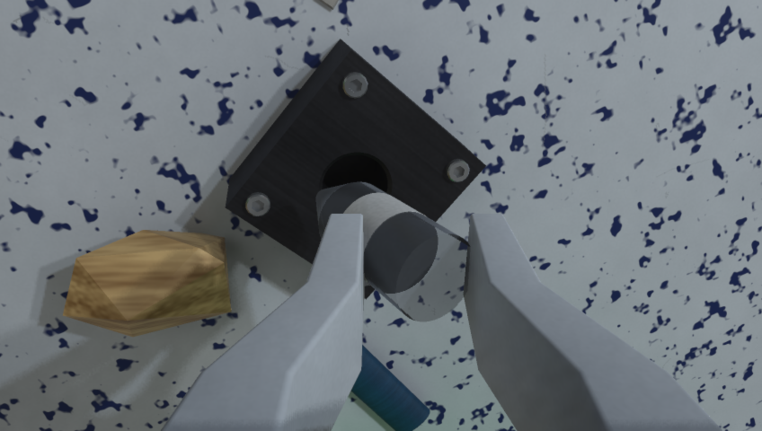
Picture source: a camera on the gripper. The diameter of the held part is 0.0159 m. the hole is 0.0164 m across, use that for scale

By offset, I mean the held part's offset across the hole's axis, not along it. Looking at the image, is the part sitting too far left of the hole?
Yes
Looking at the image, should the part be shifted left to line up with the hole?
No
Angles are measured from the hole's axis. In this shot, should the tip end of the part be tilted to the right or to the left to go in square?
It should be tilted to the right.
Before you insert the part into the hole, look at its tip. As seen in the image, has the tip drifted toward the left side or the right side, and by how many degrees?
The left side, 19 degrees
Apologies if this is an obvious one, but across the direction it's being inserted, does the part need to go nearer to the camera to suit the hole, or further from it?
further
